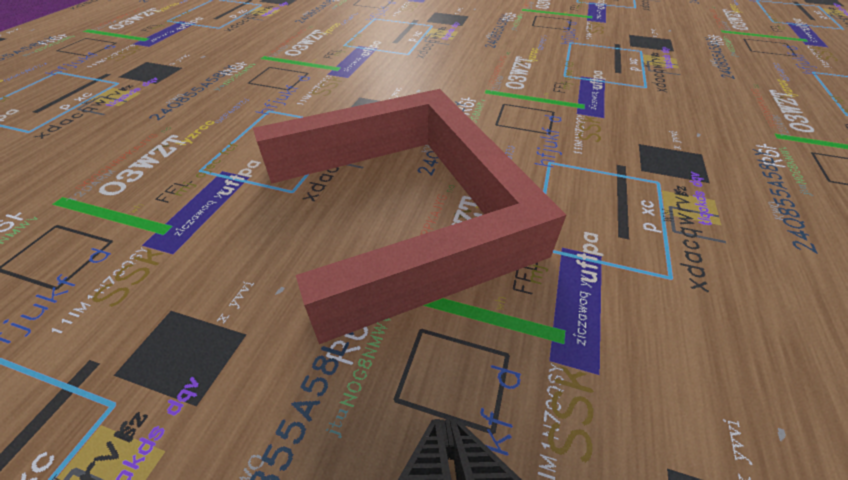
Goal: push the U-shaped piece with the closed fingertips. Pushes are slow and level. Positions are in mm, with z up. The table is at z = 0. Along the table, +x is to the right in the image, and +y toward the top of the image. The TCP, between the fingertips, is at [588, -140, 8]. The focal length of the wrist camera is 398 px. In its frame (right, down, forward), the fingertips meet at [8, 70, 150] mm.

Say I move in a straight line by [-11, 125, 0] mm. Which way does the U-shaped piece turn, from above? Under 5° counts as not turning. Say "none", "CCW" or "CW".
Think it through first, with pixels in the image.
The push goes from [444, 425] to [418, 203].
In the image, it goes mostly up.
The center of mass is at [418, 181]. Projected to the push's height, it's at [419, 191].
The push's line passes through the center of mass.
Pushing up, through the center of mass, slides it with almost no turn.
Answer: none
